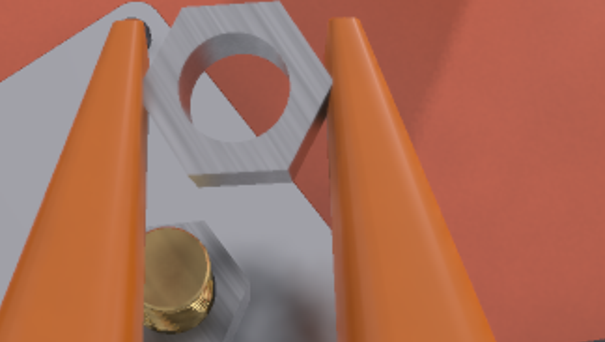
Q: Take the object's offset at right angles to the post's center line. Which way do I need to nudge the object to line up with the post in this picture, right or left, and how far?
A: Left, 9.9 mm

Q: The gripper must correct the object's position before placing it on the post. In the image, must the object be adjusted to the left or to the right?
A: To the left

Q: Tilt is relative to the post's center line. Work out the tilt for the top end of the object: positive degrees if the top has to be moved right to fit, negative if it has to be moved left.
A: +6°

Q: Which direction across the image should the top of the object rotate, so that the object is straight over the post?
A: Right

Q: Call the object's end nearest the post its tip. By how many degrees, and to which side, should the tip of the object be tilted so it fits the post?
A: 6° to the left

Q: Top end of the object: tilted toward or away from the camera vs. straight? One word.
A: toward

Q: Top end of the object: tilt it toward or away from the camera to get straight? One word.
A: away

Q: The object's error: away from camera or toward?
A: Away from the camera.

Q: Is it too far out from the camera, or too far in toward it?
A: Too far out from the camera, 8.8 mm.
